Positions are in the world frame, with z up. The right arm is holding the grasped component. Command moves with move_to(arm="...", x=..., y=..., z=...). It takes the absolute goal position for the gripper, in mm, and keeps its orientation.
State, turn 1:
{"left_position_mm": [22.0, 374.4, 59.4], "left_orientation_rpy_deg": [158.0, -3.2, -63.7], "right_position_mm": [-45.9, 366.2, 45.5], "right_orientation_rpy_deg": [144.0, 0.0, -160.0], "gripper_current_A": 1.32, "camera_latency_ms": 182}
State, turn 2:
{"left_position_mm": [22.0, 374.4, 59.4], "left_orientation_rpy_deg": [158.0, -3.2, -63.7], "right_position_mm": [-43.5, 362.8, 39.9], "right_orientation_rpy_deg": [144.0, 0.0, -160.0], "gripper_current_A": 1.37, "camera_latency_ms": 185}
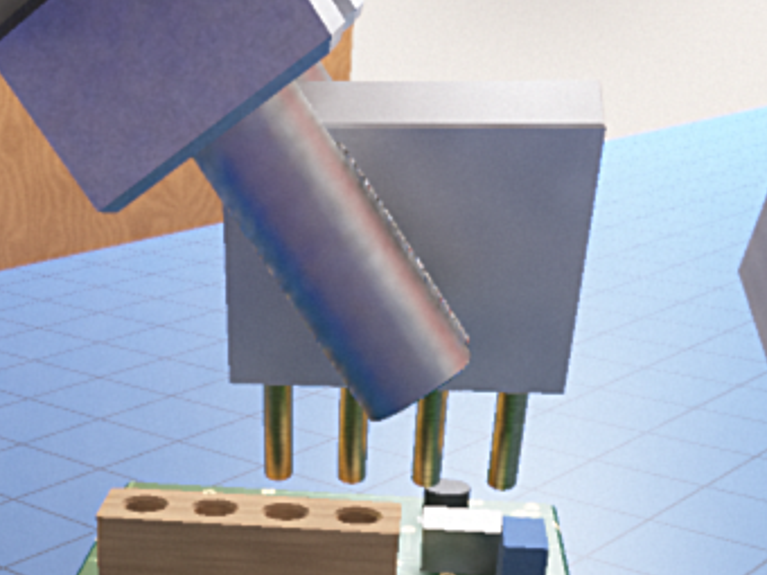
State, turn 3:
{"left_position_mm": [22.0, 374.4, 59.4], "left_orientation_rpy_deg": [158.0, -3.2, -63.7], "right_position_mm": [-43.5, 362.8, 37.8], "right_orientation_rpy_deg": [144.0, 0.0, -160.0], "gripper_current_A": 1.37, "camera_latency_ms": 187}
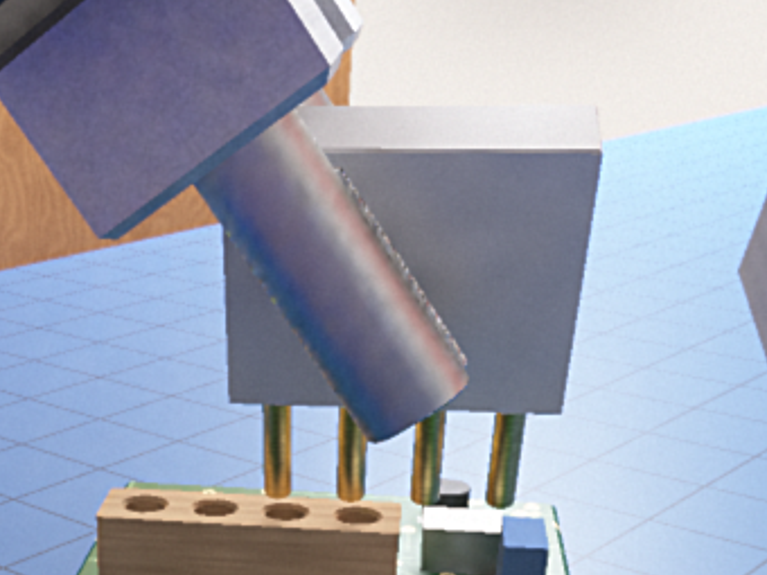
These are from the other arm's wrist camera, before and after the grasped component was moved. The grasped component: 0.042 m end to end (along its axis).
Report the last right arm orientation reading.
[144.0, 0.0, -160.0]

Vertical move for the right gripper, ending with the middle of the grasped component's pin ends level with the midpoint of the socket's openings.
move_to(arm="right", x=-43.5, y=362.8, z=35.2)
